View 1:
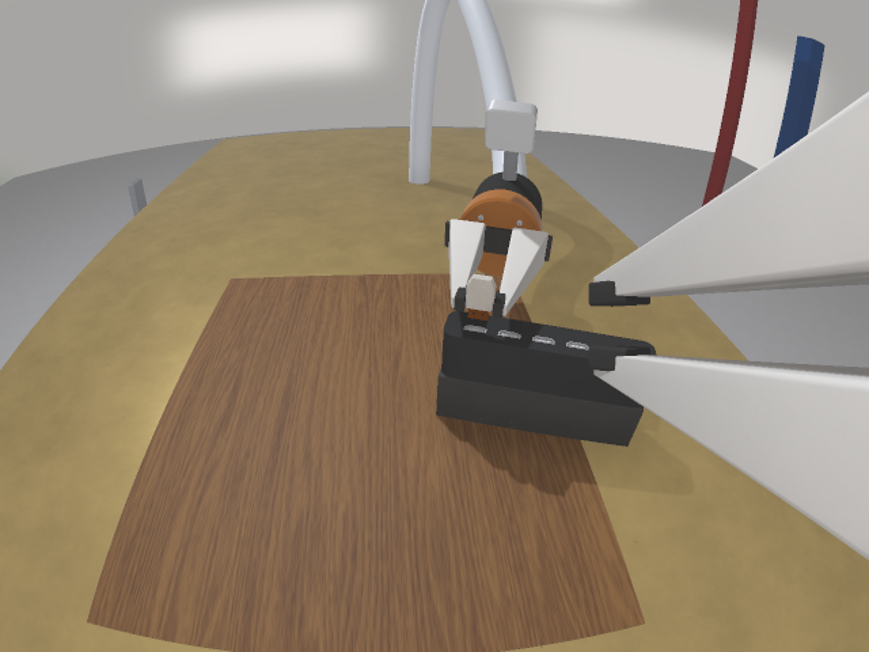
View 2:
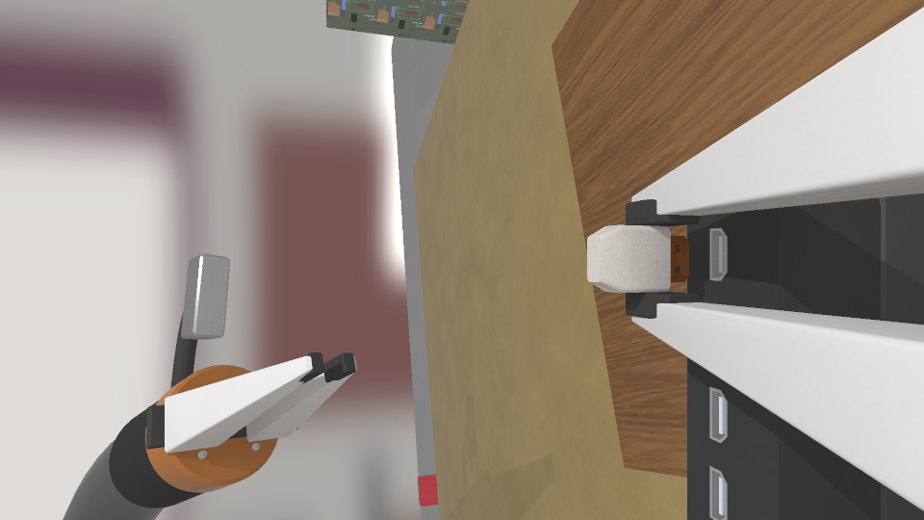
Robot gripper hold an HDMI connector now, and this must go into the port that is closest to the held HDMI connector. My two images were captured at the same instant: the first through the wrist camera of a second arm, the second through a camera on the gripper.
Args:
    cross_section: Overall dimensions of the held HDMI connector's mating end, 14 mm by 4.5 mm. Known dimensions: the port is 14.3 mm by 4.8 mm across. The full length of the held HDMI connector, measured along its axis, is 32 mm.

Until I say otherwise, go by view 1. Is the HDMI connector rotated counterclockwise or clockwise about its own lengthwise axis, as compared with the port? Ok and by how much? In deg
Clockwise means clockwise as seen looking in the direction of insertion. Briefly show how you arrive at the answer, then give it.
Across its tip, its midline runs from (468, 316) to (488, 319)
Matched to the port, that would run from (468, 316) to (488, 319)
So it's rolled about 0°
Answer: 0 degrees
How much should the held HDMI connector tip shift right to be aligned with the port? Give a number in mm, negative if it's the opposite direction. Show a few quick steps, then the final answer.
Tip at (478, 317), port at (475, 328)
Gap along the axis ≈ 11.0 mm
Pushed straight in, it lands at (476, 330)
Its miss has a component of 1.7 px right
Scale that way ≈ 1.4 px/mm
Offset = 1.7 / 1.4 = 1.2 mm
Answer: -1.2
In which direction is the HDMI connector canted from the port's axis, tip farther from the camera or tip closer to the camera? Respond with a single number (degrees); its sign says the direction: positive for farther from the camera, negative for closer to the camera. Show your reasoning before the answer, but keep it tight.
If it were straight, the HDMI connector would be seen about 56° from end-on
It's seen about 58° from end-on
Its tail end leans 58 - 56 = 2° farther from the camera, so its tip points closer to the camera
Answer: -2
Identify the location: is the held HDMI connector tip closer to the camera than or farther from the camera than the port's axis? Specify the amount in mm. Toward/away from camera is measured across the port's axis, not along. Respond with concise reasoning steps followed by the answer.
View 1: tip at (478, 317), port at (475, 328)
View 2: tip at (684, 259), port at (718, 254)
Let g be the gap along the axis, d the offset away from view 1's camera, and s the offset to the right in view 1
s ≈ 1.2 mm
In view 1 it looks 7.8 mm out along the axis: 0.82 g + 0.57 d = 7.8
In view 2 it looks 9.2 mm out along the axis: 0.71 g - 0.7 d - 0.08 s = 9.2
Solving: g = 11.0 mm, d = -2.1 mm
Answer: 2.1 mm closer
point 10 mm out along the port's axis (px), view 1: (476, 317)
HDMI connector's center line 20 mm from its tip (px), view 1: (480, 292)
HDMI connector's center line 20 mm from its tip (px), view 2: (628, 258)
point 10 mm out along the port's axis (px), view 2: (691, 254)
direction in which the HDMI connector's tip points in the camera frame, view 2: [0.95, 0.00, 0.31]
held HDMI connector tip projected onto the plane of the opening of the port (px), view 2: (713, 259)
